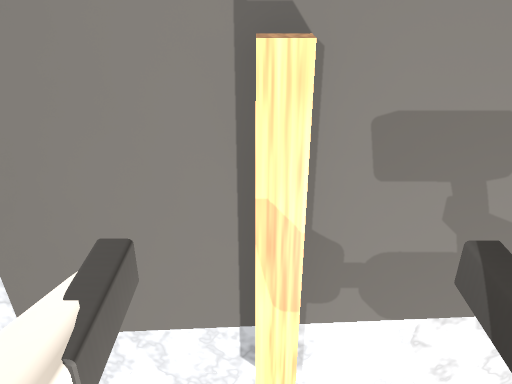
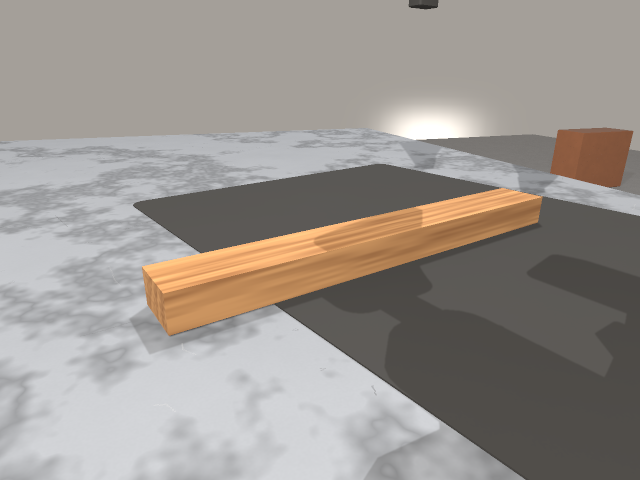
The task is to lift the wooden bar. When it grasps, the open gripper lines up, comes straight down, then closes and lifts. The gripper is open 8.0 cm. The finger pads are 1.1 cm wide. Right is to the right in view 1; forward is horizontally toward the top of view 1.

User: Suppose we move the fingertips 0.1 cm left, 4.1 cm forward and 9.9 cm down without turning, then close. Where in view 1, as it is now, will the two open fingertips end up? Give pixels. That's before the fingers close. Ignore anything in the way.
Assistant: (184, 38) and (377, 38)

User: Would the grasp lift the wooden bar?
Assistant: Yes
